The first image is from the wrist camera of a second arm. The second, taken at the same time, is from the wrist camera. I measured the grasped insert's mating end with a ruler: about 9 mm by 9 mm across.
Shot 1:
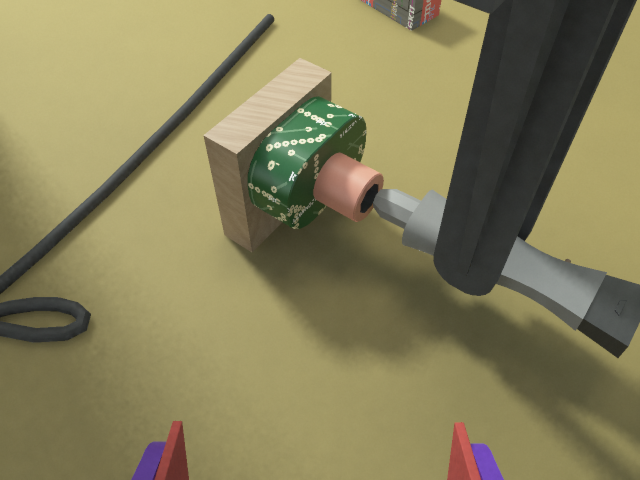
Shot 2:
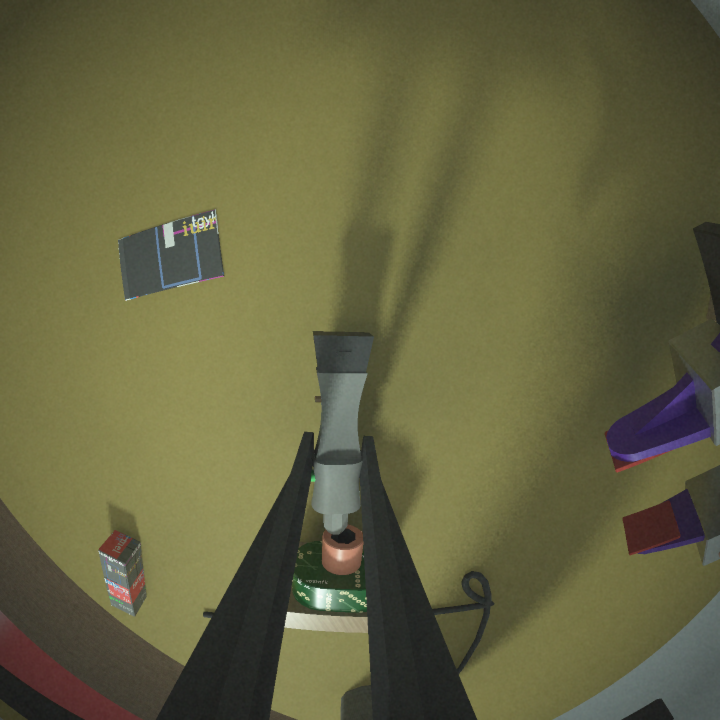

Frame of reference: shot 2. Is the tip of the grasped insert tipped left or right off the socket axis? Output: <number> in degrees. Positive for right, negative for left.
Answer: 1
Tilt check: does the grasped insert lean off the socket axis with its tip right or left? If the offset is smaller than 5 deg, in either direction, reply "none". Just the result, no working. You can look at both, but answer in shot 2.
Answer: none
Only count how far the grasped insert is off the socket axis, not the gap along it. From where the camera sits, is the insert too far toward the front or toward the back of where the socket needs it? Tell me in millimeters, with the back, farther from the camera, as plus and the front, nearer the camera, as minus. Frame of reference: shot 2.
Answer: +2 mm
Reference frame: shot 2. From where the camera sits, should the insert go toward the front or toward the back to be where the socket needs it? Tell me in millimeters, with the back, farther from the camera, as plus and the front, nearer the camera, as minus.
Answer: -2 mm
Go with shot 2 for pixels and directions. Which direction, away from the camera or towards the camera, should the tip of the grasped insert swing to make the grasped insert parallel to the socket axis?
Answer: towards
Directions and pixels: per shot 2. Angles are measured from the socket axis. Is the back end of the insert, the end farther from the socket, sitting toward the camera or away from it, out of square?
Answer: Toward the camera
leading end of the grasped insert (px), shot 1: (378, 198)
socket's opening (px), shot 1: (369, 198)
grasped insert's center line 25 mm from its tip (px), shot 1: (452, 234)
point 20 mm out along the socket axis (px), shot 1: (427, 229)
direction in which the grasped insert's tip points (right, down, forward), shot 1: [-0.82, -0.44, 0.37]
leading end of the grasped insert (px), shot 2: (335, 529)
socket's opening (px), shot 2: (343, 535)
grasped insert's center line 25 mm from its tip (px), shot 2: (336, 478)
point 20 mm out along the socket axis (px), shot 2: (346, 495)
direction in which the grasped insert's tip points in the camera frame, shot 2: [-0.05, 0.97, 0.23]
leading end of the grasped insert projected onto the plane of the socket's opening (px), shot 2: (335, 531)
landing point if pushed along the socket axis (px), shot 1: (375, 196)
